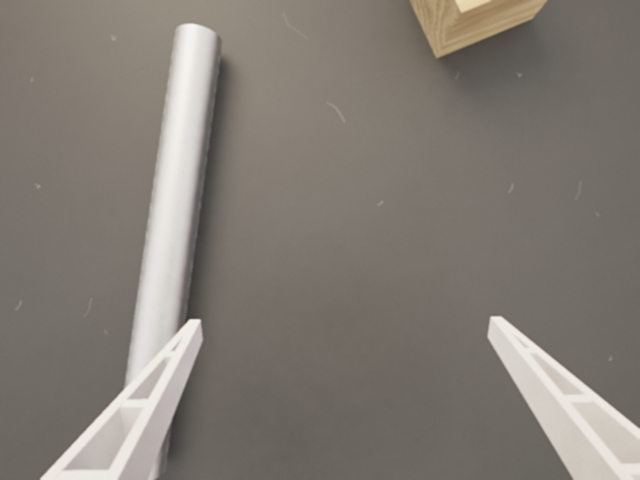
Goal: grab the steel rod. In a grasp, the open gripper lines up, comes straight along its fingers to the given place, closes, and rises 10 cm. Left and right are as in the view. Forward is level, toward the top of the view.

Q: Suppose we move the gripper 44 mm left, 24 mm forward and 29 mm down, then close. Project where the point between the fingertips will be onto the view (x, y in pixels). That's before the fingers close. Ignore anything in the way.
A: [238, 264]

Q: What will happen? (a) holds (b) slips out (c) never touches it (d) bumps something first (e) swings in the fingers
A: a
